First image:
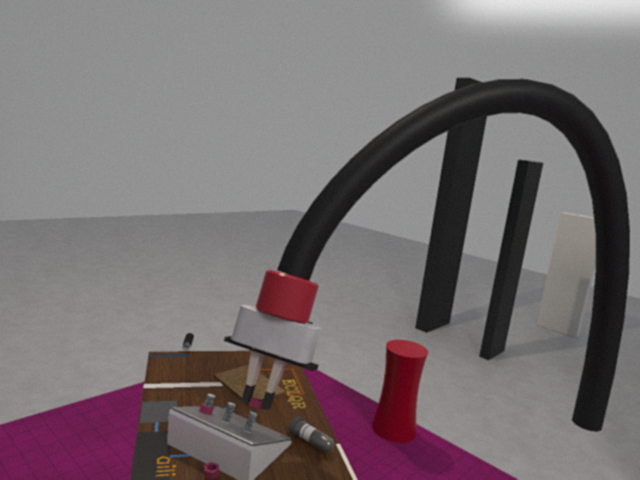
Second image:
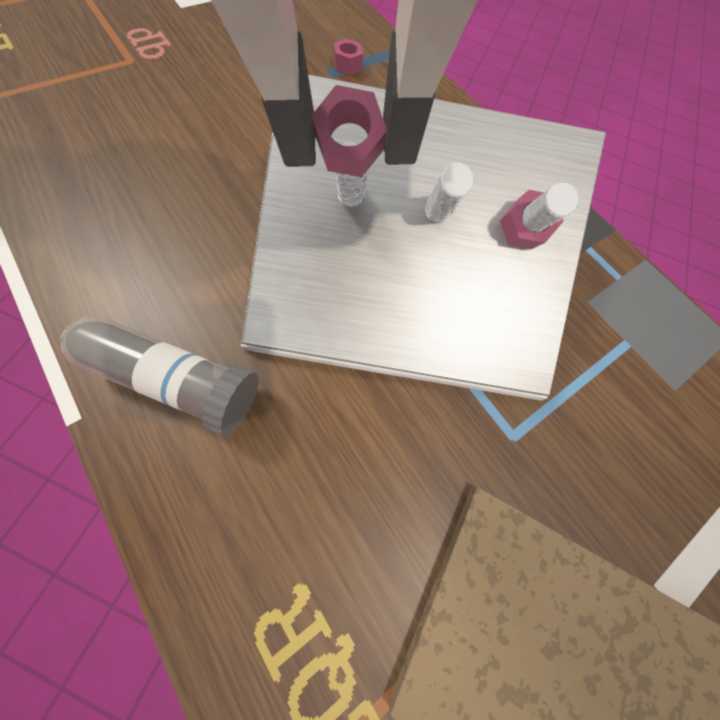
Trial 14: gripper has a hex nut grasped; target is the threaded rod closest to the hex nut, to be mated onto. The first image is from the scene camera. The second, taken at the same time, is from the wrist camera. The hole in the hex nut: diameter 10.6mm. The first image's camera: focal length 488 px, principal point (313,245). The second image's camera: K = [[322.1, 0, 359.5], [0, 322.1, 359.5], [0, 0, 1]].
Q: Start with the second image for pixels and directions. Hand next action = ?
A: It's lined up and straight, so slide it straight on.
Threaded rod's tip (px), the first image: (253,412)
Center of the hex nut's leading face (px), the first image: (255,406)
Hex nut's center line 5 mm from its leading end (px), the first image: (256,402)
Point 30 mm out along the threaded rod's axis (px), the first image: (261,387)
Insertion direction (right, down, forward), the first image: [-0.30, 0.94, -0.17]
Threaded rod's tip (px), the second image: (350,159)
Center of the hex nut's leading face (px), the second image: (349,144)
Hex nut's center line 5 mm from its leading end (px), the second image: (349,132)
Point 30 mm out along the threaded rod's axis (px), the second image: (348,75)
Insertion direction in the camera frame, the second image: [-0.01, -0.07, 1.00]
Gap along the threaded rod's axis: 7 mm
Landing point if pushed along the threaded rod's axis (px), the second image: (350,159)
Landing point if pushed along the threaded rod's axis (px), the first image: (253,412)
